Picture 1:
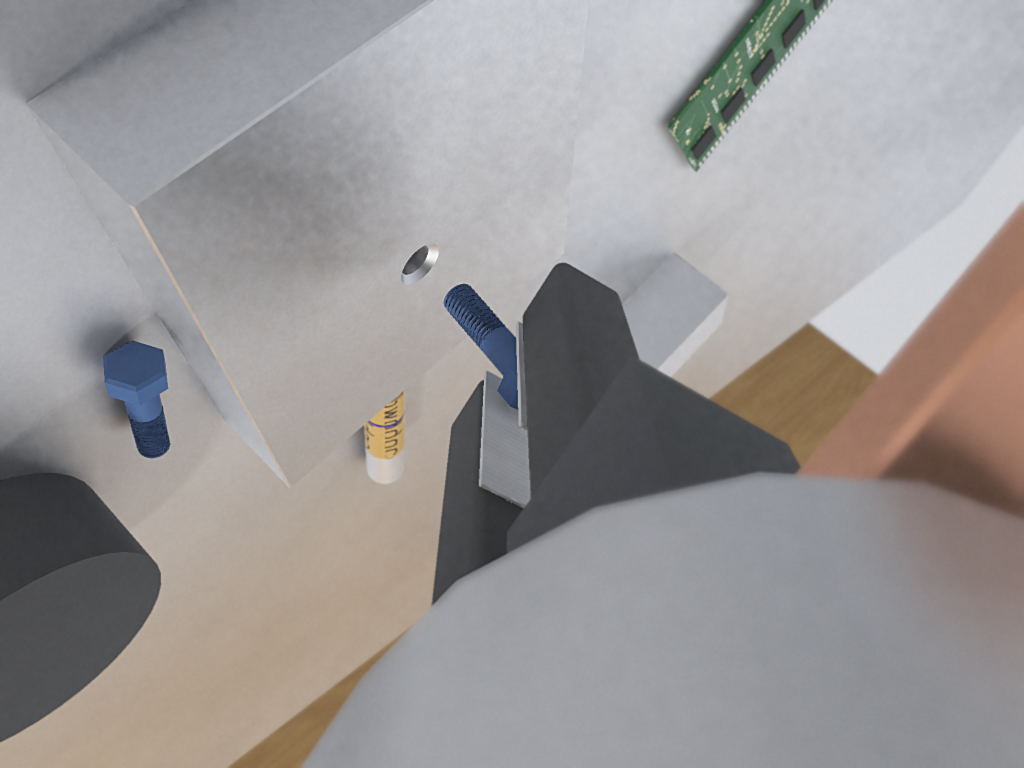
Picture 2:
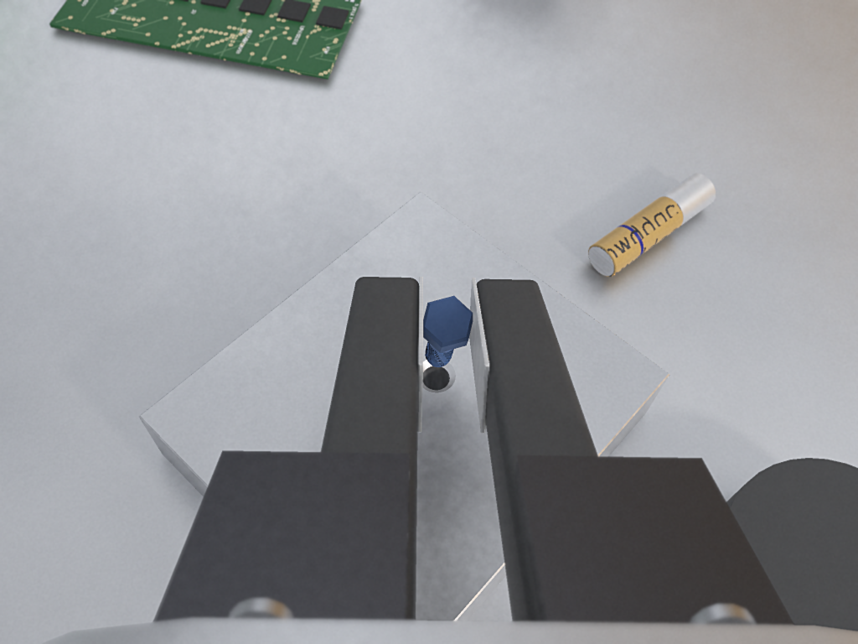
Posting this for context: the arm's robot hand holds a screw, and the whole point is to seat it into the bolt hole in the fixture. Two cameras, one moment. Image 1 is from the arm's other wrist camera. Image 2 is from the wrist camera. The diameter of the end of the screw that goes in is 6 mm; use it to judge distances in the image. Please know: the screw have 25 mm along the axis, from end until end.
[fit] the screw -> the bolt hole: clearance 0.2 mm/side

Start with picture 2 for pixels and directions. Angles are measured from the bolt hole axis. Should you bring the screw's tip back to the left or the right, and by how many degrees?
The right, 3°
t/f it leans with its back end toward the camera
true
